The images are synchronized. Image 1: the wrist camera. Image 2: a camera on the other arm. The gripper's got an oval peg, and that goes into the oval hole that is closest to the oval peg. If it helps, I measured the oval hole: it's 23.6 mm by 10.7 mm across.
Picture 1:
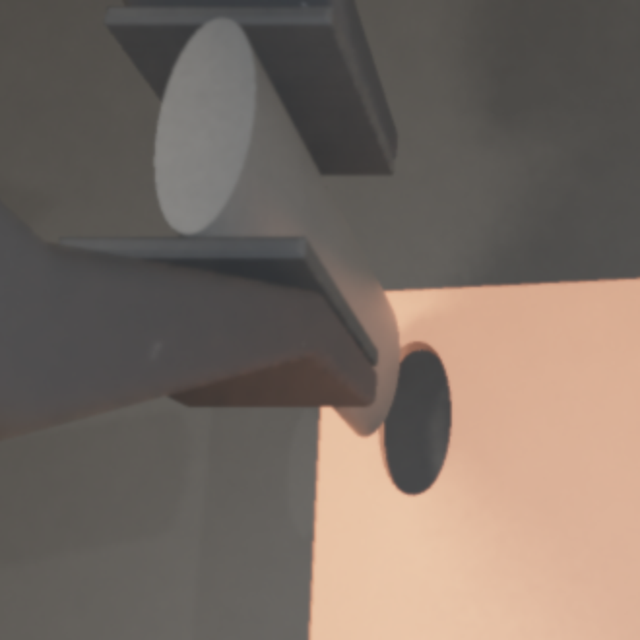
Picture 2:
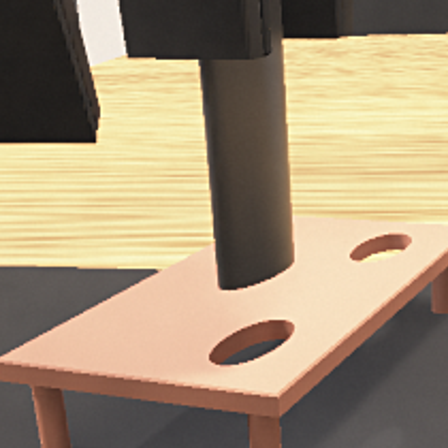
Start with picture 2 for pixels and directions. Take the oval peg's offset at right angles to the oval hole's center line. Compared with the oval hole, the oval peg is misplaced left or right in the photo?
Right
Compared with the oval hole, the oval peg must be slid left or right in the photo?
Left
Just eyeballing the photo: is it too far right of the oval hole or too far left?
It's too far right.
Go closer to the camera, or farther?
Farther.
